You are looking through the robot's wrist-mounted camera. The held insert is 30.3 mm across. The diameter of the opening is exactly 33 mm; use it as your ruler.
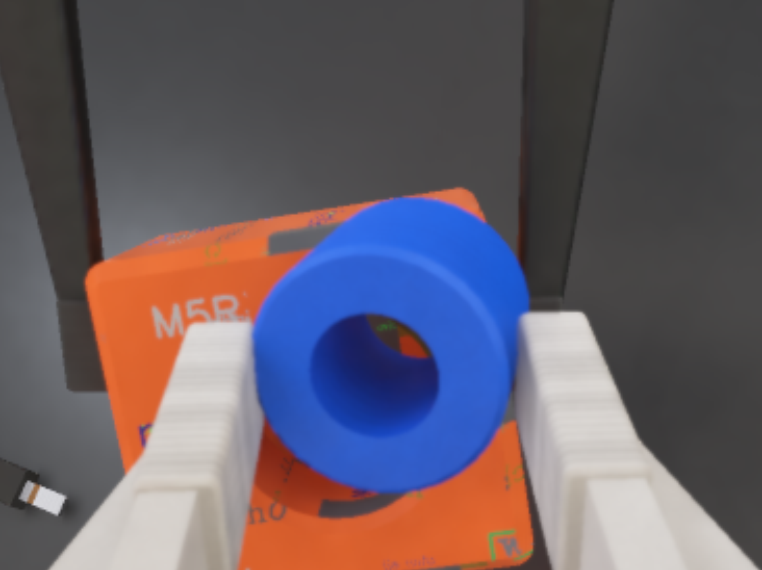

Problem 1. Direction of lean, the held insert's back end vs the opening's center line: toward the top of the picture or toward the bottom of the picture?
down
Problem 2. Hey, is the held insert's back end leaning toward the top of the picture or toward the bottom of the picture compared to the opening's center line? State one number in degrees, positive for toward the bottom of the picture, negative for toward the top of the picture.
7
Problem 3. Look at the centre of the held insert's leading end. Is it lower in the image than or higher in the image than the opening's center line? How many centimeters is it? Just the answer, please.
higher, 1.77 cm
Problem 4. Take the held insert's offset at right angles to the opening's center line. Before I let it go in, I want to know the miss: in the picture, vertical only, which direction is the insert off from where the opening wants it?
Up
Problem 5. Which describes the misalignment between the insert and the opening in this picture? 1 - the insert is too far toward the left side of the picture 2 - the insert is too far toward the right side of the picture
2
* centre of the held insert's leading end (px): (417, 305)
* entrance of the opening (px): (331, 416)
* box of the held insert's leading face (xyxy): [311, 197, 529, 407]
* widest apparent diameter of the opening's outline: 226 px
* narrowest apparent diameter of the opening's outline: 215 px
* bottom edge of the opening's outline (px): (332, 523)
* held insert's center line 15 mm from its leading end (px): (393, 344)
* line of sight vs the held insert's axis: 22 degrees
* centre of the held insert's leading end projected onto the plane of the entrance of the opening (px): (418, 298)
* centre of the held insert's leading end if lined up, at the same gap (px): (327, 428)
